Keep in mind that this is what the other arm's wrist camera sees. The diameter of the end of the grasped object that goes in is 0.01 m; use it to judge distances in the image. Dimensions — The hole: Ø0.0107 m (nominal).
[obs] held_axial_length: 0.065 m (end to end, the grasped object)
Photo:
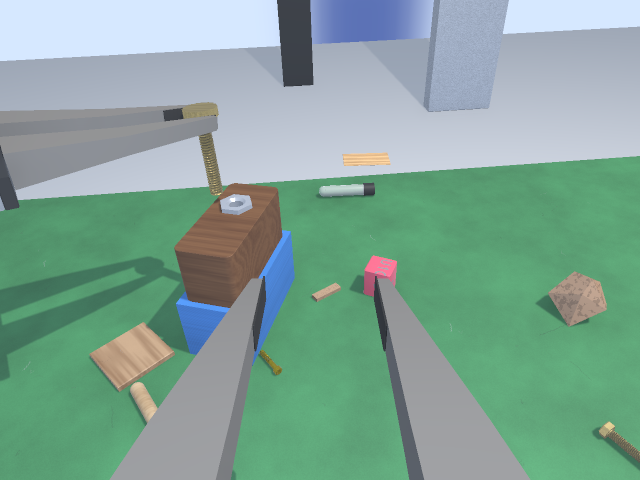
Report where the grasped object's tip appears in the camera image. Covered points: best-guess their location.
(217, 192)

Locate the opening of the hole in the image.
(235, 202)

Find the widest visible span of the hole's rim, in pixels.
14 px

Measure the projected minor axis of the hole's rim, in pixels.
7 px

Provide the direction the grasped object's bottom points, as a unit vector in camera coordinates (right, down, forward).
[0.06, 0.84, 0.54]

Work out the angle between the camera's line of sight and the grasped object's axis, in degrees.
65.1°

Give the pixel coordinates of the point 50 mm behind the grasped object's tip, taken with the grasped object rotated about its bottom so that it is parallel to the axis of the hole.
(205, 130)

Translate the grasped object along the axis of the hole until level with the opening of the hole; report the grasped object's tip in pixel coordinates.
(217, 197)

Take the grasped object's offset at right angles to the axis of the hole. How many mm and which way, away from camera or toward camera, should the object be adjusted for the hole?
11.2 mm toward the camera.

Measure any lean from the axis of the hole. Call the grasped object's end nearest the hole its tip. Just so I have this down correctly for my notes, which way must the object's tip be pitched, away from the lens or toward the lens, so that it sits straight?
Away

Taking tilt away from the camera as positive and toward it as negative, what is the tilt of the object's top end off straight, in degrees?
+2.9°

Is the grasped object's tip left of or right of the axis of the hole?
Left

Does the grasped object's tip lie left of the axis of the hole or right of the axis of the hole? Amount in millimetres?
Left, 12.7 mm

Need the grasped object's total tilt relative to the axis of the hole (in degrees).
3.1°
